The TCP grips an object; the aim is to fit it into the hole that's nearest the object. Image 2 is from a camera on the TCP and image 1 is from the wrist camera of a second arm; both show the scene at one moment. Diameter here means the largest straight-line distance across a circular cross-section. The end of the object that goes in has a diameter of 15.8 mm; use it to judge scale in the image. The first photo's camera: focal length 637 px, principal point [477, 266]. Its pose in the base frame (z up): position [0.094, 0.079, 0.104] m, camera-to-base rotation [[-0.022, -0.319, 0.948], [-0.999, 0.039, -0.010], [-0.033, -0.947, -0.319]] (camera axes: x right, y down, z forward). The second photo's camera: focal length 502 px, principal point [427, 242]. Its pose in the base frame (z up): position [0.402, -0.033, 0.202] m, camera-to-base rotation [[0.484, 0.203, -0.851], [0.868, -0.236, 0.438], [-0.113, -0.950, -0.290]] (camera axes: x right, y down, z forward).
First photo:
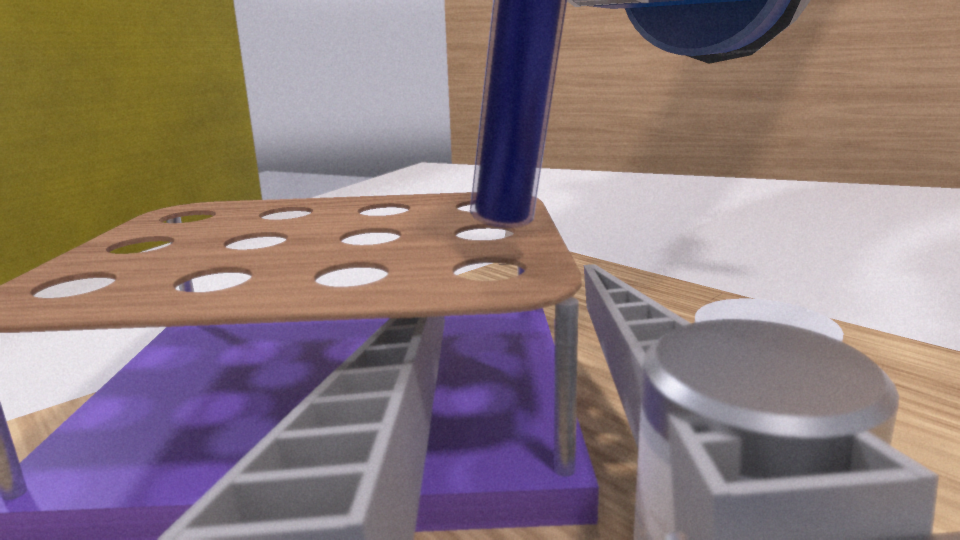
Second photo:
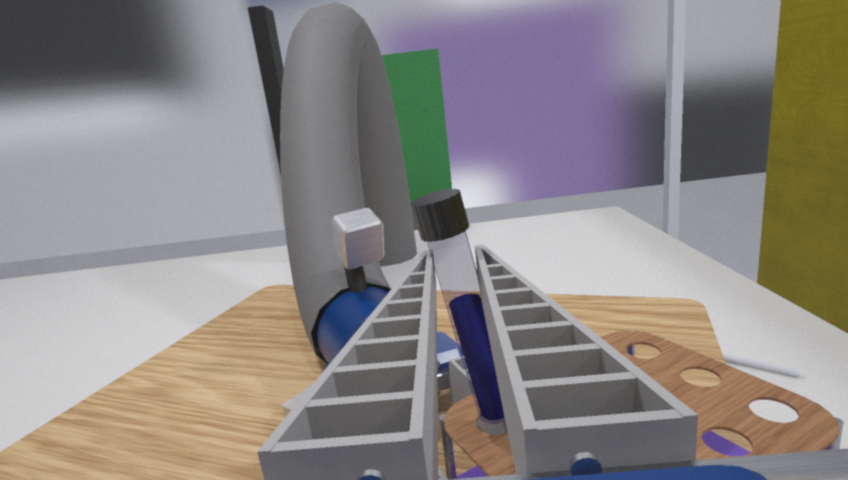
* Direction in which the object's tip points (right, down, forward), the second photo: [0.27, 0.92, 0.28]

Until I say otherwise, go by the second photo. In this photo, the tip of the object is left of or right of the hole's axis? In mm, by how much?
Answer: Right, 1 mm

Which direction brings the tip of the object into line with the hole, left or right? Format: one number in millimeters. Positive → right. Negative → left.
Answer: -1
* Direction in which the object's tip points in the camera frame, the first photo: [-0.11, 0.91, 0.39]

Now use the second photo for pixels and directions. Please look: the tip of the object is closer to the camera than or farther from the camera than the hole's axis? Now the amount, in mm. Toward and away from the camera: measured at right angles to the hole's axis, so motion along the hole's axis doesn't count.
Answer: Closer, 8 mm
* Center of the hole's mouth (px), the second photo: [494, 421]
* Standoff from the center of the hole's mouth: 10 mm

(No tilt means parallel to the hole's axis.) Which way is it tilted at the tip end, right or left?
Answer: right

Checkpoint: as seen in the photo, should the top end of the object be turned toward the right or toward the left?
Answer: right
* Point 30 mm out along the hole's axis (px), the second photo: [489, 363]
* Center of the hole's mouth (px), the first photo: [489, 268]
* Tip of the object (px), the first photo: [501, 217]
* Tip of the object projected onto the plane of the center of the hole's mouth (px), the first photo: [502, 258]
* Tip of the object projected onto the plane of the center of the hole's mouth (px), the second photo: [498, 433]
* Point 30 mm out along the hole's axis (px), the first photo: [485, 142]
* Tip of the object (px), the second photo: [496, 412]

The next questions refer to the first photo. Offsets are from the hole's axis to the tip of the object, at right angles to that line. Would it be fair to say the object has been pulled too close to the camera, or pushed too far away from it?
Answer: pushed
